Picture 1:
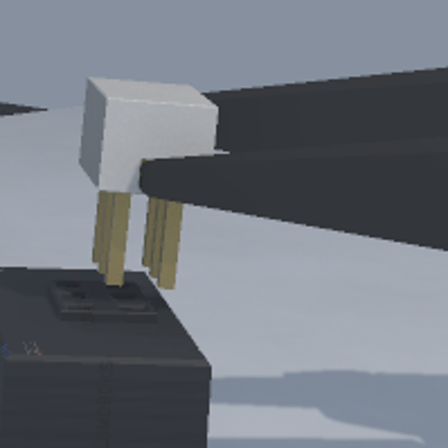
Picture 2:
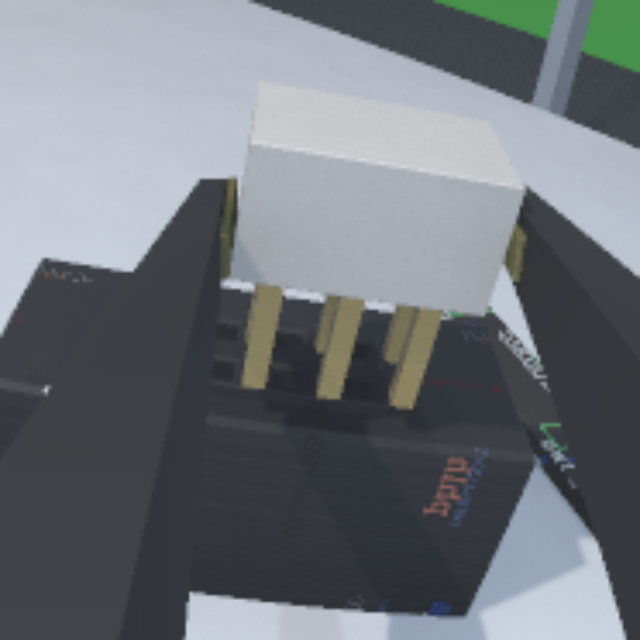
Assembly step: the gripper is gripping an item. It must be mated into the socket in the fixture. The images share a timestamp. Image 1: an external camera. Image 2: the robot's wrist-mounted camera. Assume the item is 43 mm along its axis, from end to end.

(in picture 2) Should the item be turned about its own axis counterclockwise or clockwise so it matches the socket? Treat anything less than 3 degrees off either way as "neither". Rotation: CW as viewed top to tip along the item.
neither
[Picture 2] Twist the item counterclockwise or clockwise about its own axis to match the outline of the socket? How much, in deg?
0 degrees
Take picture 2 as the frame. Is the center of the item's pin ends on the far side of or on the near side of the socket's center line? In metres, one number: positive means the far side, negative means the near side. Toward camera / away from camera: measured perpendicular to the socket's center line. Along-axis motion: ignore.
-0.0071
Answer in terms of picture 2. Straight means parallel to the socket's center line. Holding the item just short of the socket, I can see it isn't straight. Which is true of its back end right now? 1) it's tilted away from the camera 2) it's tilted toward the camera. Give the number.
2
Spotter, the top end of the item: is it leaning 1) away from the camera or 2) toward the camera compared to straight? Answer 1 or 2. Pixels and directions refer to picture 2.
2
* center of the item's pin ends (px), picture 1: [132, 274]
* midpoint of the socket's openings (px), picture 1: [100, 295]
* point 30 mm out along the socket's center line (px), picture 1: [107, 166]
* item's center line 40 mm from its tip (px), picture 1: [149, 103]
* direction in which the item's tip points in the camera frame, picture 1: [-0.09, 0.98, 0.15]
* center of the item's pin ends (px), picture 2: [326, 368]
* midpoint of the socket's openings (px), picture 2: [289, 356]
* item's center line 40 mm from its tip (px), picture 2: [379, 147]
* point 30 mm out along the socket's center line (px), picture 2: [321, 202]
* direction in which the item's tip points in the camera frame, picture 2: [-0.17, 0.88, 0.45]
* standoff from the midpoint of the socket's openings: 0.0040 m
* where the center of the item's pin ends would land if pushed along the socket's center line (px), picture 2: [322, 387]
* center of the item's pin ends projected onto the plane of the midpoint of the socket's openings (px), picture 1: [131, 291]
